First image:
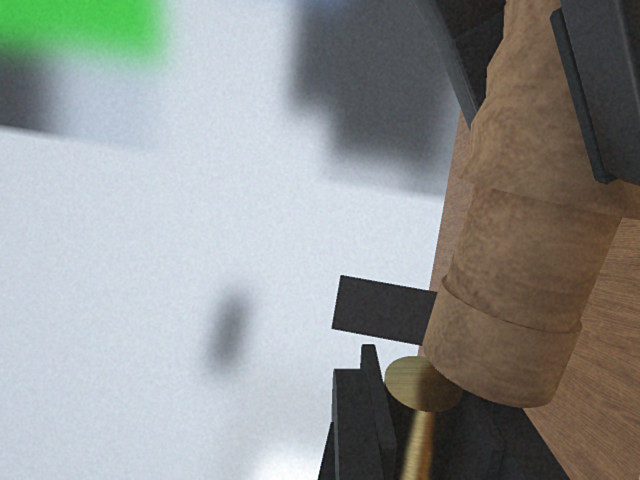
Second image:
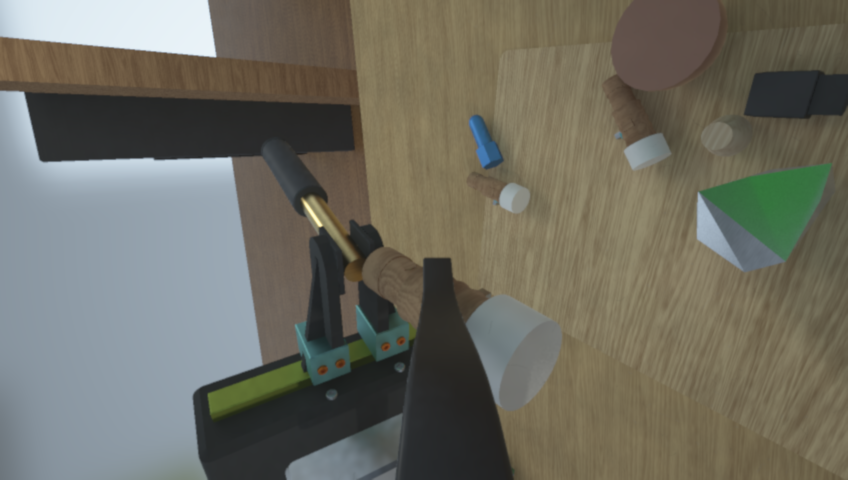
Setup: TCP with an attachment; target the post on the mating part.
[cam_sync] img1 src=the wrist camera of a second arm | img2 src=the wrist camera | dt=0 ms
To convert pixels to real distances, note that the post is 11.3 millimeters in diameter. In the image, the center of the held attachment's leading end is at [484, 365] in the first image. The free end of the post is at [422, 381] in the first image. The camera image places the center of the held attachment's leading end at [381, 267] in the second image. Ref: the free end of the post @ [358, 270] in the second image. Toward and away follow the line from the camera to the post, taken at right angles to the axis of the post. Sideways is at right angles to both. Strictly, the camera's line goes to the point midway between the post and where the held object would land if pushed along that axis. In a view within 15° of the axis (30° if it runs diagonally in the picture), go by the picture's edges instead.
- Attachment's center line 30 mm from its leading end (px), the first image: [556, 161]
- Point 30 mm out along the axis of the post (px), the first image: [454, 185]
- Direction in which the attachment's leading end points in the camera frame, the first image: [-0.19, 0.94, 0.27]
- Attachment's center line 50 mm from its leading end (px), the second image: [470, 326]
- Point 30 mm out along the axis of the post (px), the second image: [390, 317]
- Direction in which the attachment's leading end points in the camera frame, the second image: [-0.64, -0.32, 0.69]
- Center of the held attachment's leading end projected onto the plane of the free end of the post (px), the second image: [378, 264]
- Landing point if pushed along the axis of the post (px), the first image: [480, 380]

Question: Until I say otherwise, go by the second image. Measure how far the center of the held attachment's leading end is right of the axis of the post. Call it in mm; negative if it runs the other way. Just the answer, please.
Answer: 7.9

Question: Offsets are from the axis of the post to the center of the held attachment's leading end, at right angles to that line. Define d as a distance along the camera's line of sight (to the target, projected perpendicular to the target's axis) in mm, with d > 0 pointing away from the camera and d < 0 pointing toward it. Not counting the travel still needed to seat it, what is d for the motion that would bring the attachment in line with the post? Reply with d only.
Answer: -3.7

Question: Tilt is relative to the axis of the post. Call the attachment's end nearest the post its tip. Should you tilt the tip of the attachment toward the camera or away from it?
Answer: toward

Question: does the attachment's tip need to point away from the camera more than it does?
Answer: no
